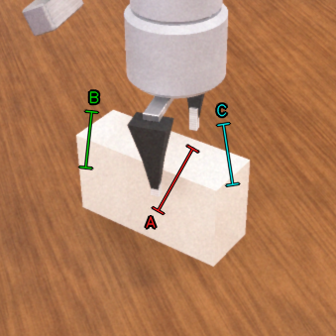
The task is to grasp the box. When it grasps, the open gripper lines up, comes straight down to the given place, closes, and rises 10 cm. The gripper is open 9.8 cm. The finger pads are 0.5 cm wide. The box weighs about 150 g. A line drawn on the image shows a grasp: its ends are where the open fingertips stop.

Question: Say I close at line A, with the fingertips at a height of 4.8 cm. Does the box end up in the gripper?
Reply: Yes.
